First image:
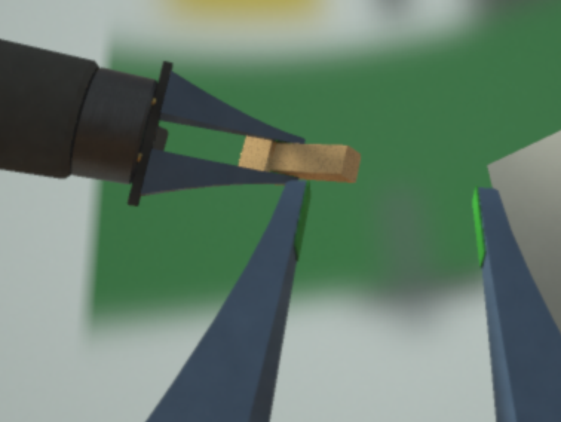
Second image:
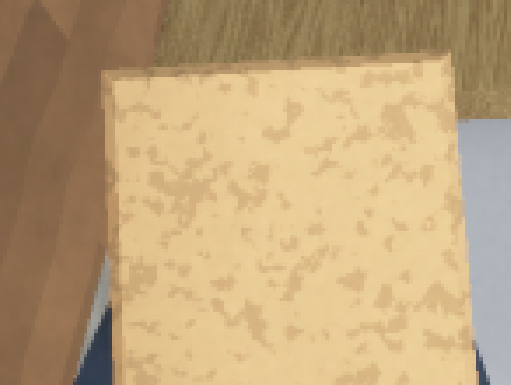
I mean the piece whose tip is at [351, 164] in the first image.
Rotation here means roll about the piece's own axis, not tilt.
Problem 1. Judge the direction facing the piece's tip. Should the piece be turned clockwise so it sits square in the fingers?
no
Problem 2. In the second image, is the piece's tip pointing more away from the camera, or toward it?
away
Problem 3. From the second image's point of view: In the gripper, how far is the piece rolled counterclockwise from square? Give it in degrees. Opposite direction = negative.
6
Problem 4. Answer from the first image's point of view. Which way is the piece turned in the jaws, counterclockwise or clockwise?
clockwise
